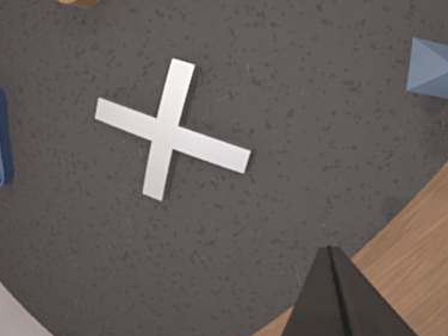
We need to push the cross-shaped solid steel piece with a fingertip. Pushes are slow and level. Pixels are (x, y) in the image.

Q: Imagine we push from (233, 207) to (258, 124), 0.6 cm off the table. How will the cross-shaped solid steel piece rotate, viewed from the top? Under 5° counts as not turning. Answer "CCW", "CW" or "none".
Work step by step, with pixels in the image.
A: In the image, it goes mostly up.
The center of mass is at (167, 132).
The push's line passes right of the center of mass.
Pushing up, right of the center of mass, turns it counterclockwise.
Answer: CCW
